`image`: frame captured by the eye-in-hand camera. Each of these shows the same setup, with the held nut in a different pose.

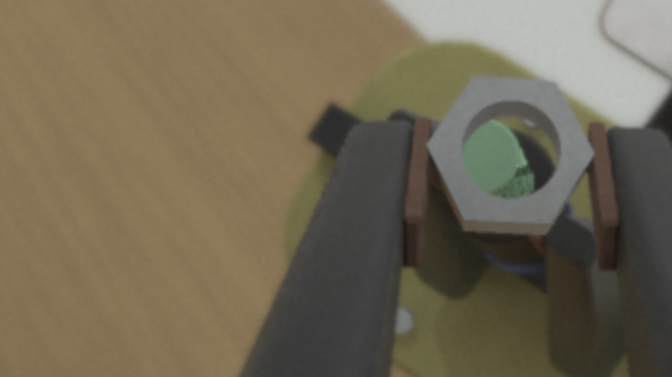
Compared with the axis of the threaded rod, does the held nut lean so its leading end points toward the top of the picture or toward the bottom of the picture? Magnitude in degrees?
2.8° down
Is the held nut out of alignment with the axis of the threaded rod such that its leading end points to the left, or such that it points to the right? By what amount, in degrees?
6.0° left
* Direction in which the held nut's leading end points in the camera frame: [-0.08, 0.32, 0.94]

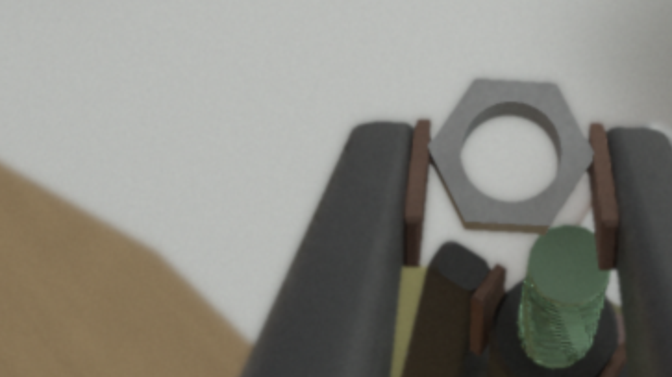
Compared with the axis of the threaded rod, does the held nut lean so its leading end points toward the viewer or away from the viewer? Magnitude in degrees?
11.6° away
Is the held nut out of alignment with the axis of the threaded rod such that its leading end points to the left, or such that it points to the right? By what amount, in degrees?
2.2° left
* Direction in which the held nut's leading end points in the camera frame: [-0.10, 0.30, 0.95]

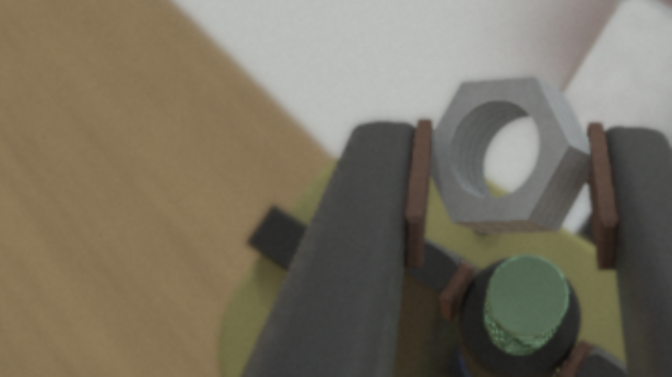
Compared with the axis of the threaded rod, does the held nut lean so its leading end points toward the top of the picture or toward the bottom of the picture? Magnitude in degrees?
1.3° down
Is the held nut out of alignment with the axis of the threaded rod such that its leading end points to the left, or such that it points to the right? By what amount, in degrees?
28.0° right
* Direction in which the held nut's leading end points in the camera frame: [0.39, 0.31, 0.86]

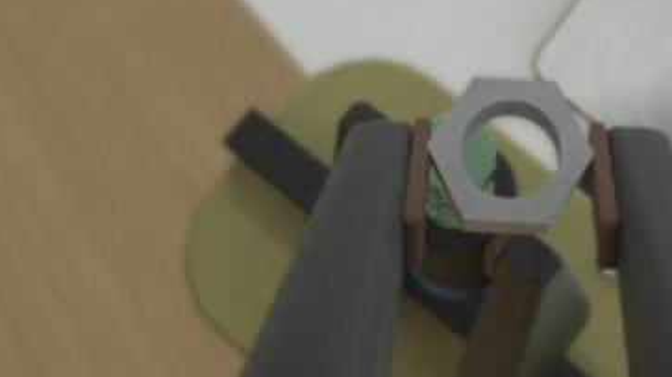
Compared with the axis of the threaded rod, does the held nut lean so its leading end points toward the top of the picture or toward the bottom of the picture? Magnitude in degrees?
0.0°
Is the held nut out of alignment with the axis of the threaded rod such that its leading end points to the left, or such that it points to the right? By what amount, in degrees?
0.0°
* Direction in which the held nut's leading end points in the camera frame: [-0.08, 0.32, 0.94]
